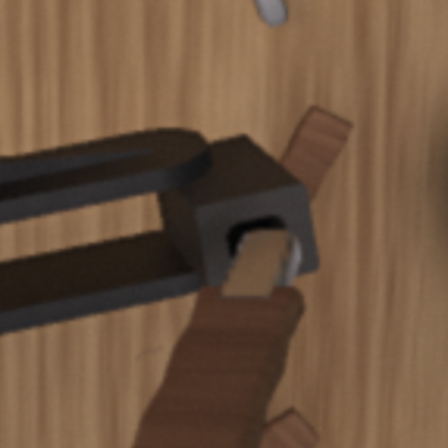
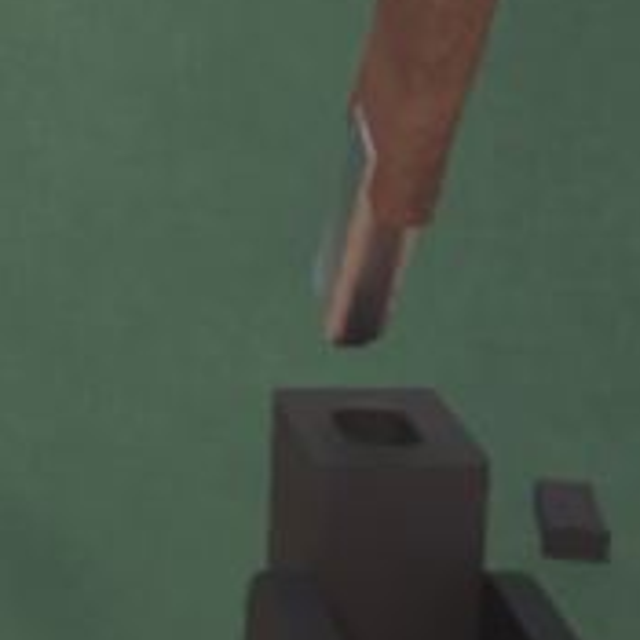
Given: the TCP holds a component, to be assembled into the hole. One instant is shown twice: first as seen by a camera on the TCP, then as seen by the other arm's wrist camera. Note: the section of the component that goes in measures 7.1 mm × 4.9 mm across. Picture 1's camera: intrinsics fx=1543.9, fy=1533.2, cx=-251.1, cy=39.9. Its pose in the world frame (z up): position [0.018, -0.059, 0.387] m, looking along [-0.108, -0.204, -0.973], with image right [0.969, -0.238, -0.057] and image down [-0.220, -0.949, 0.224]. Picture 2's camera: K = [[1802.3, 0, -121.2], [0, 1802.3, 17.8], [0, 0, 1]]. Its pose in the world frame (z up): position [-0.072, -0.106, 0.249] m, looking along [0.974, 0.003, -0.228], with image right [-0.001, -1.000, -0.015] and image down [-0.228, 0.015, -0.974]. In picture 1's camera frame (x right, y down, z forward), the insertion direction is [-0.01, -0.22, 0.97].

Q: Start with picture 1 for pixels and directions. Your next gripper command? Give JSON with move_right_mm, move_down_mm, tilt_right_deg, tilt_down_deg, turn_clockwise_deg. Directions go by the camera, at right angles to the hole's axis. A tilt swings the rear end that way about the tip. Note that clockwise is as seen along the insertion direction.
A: {"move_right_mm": 0.6, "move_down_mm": 2.8, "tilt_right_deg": 27, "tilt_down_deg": -8, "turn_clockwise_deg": 0}
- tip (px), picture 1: [274, 240]
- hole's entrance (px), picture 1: [258, 239]
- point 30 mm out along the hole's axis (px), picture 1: [343, 329]
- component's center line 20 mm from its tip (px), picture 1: [245, 314]
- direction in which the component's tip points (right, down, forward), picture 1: [0.45, -0.33, 0.83]
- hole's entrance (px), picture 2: [376, 423]
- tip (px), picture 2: [343, 326]
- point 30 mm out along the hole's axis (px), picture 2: [395, 40]
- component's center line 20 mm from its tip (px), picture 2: [397, 130]
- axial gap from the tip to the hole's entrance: 7.8 mm
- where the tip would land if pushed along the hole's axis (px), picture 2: [339, 423]
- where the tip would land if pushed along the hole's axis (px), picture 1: [254, 220]
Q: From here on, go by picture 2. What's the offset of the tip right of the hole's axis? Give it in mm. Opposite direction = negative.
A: -2.8
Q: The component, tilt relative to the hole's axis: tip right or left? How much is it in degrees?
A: 9° left
